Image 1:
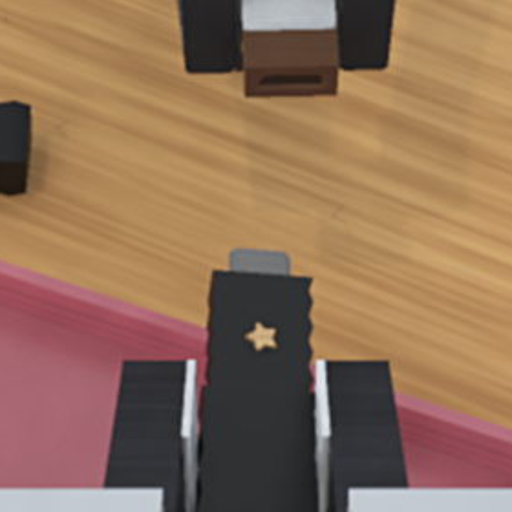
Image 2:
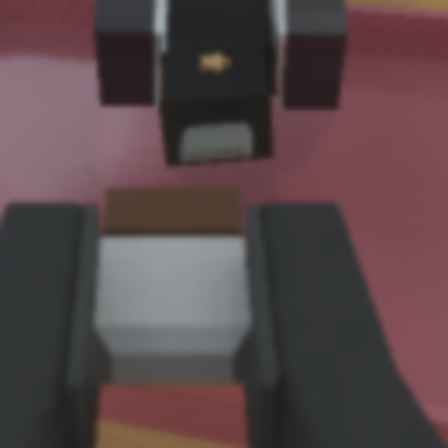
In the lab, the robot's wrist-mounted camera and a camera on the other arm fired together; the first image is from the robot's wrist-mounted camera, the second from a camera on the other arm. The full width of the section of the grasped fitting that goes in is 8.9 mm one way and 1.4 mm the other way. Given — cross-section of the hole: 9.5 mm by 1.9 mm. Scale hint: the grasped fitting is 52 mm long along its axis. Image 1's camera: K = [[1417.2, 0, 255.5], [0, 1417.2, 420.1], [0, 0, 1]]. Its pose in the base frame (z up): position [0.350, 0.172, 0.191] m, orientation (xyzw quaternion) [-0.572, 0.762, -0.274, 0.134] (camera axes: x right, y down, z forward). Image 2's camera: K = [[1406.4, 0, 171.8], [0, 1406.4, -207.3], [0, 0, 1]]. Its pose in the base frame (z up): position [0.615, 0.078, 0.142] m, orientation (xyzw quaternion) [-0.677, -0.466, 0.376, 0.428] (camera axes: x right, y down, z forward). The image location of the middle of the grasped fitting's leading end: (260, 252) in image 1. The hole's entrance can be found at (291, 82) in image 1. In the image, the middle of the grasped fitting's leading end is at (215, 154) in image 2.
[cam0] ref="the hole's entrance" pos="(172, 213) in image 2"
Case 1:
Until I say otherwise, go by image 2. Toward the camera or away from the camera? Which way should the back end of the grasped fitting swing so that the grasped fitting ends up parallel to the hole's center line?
toward

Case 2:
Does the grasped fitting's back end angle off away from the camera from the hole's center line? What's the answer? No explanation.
yes

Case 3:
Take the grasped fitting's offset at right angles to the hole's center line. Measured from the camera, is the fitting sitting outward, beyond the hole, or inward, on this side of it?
Outward

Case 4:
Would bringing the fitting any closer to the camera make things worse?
No

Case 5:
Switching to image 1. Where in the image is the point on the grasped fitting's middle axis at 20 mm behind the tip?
(257, 375)

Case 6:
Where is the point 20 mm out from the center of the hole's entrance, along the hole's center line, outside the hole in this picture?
(297, 188)

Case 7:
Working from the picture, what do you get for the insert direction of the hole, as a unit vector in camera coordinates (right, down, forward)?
[-0.03, -0.86, 0.50]

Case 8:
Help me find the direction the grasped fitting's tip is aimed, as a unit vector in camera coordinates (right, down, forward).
[0.02, -0.89, 0.45]

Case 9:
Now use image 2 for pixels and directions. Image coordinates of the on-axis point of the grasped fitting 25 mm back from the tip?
(218, 70)

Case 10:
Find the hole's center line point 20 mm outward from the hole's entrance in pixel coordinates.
(172, 118)

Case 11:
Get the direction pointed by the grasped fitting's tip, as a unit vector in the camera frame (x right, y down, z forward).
[-0.05, 0.22, -0.97]

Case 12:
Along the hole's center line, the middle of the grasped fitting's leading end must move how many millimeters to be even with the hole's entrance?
25 mm

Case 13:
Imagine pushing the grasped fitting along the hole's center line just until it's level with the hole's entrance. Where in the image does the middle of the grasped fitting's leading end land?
(222, 277)

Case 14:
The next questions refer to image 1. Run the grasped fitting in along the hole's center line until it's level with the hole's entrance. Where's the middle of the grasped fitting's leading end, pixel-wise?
(255, 118)

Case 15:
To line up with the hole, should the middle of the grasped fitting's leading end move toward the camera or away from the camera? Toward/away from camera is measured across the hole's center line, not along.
toward

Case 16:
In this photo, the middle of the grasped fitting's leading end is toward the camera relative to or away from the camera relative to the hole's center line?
away
